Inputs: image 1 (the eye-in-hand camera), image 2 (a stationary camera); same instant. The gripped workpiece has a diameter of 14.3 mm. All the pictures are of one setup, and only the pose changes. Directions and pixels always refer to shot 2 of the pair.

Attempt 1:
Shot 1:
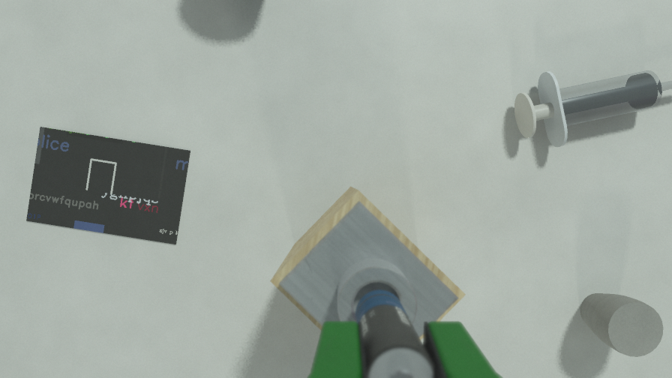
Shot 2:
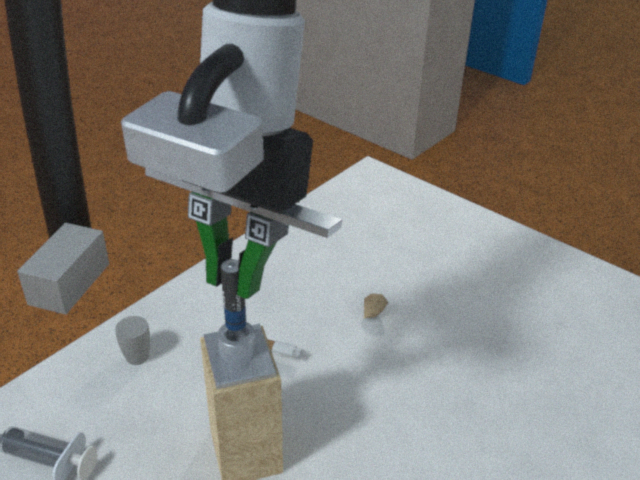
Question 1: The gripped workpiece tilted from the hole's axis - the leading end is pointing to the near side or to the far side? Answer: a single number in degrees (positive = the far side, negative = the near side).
0
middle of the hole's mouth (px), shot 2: [236, 332]
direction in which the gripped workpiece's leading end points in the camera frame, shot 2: [-0.02, 0.79, 0.61]
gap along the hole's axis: 8.3 mm

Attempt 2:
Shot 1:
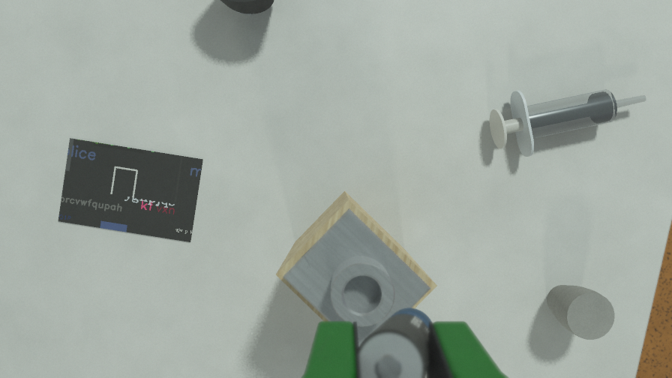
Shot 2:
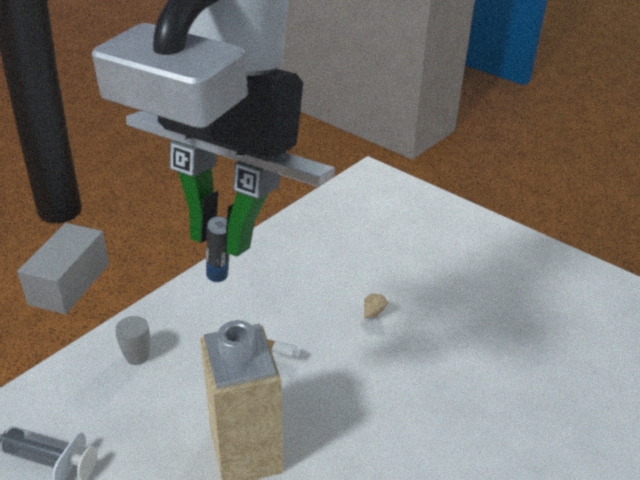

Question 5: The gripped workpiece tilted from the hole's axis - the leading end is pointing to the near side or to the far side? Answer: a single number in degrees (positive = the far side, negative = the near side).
+16
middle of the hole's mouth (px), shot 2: [236, 332]
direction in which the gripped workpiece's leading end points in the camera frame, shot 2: [-0.13, 0.60, 0.79]
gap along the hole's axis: 47.5 mm

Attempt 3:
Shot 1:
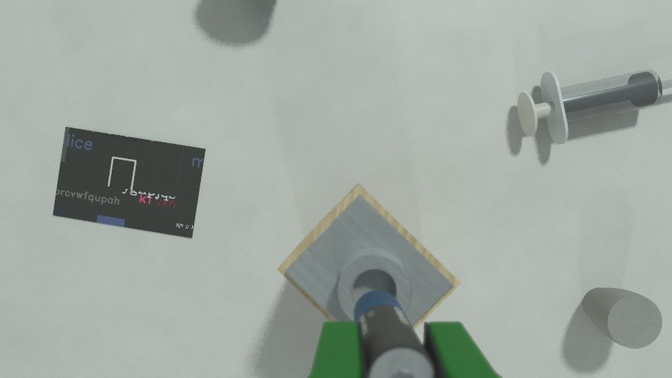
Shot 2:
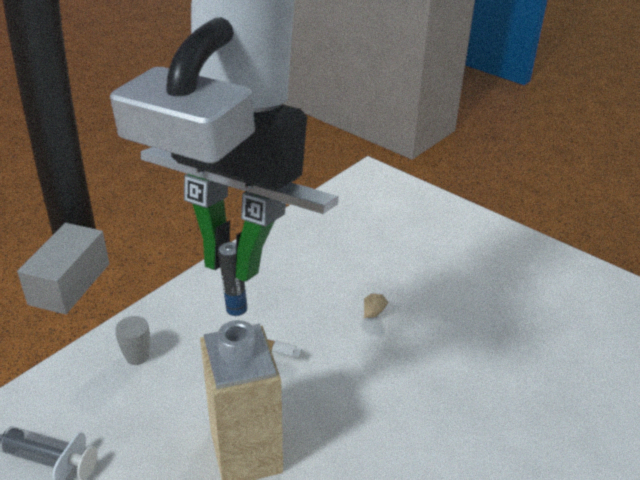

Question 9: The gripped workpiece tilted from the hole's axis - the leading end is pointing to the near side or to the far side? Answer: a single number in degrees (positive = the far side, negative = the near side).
-2
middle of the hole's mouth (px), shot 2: [236, 332]
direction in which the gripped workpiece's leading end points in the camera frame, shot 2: [0.03, 0.81, 0.59]
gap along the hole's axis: 19.6 mm

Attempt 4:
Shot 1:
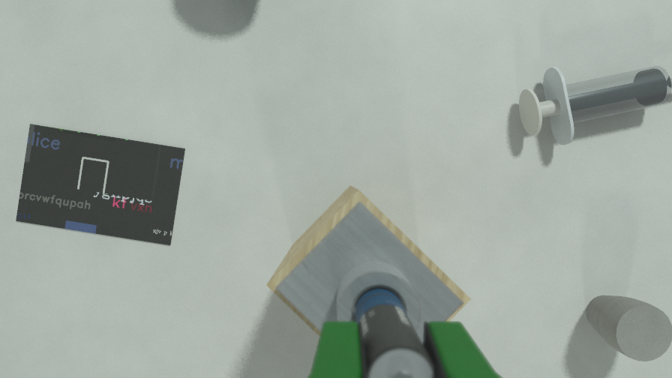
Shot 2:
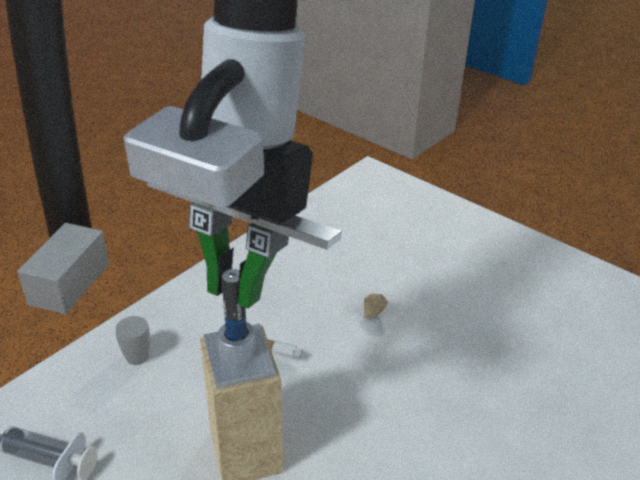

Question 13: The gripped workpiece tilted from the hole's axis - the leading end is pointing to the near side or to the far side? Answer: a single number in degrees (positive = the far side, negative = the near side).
0
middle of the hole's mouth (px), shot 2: [236, 332]
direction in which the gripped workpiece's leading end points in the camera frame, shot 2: [-0.02, 0.79, 0.61]
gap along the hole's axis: 0.2 mm

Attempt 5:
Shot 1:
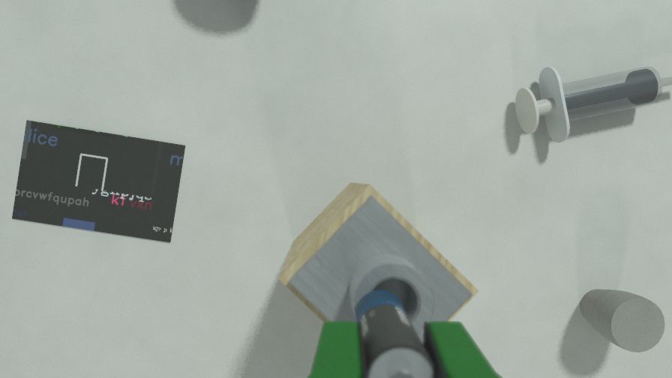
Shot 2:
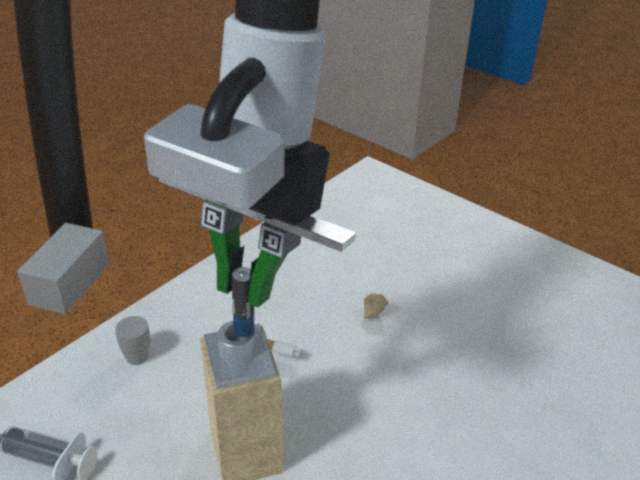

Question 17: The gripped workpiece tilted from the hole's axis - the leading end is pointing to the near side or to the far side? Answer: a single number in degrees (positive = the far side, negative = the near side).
+1
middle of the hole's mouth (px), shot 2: [236, 332]
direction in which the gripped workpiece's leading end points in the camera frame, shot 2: [-0.05, 0.78, 0.63]
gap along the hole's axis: 2.9 mm
